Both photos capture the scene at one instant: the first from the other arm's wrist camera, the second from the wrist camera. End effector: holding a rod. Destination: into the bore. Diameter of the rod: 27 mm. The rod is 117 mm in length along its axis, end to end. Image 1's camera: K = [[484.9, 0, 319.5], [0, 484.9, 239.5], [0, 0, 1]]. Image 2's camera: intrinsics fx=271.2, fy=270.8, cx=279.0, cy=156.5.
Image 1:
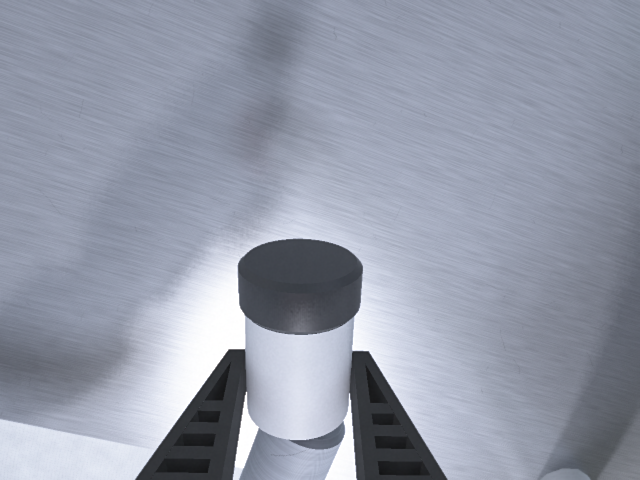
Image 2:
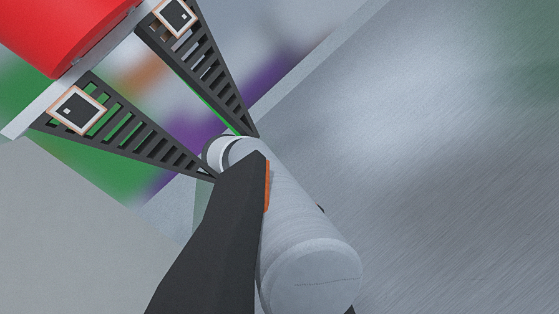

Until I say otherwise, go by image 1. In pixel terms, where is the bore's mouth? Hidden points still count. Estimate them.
[298, 403]

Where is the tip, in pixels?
[308, 412]

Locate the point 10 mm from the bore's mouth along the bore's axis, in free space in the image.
[297, 428]

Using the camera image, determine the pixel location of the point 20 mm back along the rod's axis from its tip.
[289, 459]

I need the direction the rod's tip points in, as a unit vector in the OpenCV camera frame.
[0.33, -0.89, -0.30]

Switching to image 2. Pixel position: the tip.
[249, 157]

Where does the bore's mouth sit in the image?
[244, 160]

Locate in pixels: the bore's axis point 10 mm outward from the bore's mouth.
[249, 162]

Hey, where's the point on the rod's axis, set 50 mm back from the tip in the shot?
[264, 186]

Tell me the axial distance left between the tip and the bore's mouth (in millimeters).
4 mm

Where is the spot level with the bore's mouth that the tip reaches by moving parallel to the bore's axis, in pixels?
[247, 156]

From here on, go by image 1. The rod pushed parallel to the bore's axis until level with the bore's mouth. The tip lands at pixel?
[308, 403]

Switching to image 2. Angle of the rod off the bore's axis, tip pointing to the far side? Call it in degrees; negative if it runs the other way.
10

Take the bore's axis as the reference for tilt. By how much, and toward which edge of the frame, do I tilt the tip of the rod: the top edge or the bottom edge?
15° toward the bottom edge

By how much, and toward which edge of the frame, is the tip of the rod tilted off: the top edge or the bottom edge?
15° toward the top edge

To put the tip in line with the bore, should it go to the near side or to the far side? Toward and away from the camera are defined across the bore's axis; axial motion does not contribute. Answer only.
Near side

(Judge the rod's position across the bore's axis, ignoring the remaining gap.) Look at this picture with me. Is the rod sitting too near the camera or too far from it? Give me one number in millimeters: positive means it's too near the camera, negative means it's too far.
-2 mm

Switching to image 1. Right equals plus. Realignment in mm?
-3 mm

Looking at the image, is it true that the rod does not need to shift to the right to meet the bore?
Yes
